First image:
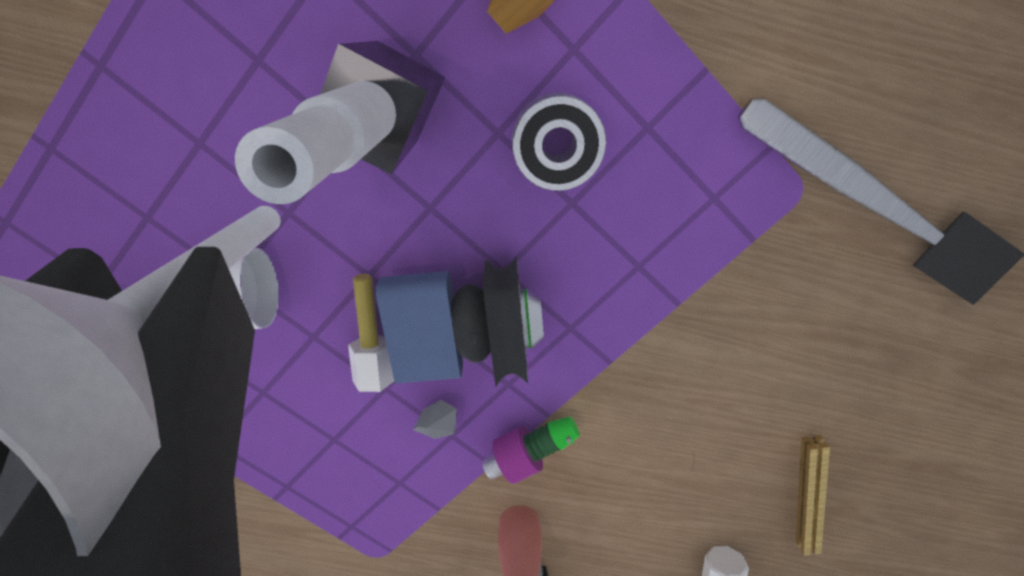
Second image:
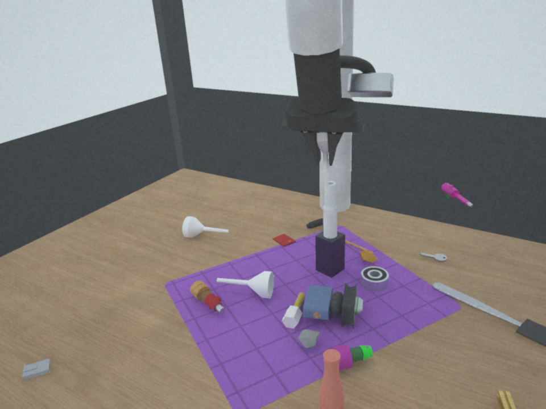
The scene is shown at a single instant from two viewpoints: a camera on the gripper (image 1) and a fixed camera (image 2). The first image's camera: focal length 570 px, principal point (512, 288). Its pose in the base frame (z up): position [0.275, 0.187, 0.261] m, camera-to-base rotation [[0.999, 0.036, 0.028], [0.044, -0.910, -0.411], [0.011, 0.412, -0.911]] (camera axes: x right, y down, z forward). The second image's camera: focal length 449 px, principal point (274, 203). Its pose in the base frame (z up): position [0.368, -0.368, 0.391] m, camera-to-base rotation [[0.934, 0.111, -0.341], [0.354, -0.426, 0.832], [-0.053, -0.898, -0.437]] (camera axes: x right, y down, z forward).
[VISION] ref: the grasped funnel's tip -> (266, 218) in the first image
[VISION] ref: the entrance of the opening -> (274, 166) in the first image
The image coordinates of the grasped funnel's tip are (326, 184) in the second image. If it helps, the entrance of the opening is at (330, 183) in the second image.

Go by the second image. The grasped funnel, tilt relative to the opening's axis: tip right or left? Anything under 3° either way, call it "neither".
neither
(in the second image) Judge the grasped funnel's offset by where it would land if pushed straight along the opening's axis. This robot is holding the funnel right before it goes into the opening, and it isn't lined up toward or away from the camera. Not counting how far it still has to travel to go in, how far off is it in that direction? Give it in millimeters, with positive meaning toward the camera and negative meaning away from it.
+9.0 mm
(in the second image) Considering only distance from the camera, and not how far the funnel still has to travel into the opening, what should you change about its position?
Move it farther from the camera
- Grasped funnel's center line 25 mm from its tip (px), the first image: (199, 267)
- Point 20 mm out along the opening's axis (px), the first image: (227, 194)
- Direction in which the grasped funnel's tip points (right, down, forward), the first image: [0.02, -0.41, 0.91]
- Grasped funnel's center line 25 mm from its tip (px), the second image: (326, 166)
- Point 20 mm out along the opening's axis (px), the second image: (330, 169)
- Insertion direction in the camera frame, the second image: [0.05, 0.90, 0.44]
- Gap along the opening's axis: 1.7 mm
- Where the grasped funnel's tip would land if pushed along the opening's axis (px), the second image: (326, 186)
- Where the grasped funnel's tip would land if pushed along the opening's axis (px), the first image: (270, 216)
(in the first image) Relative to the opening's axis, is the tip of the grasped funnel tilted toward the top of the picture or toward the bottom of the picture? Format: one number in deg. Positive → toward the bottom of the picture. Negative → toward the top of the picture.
0
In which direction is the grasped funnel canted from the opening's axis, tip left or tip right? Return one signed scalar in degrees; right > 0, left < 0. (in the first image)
+2
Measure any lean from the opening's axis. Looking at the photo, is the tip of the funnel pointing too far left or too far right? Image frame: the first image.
It's pointing too far right.
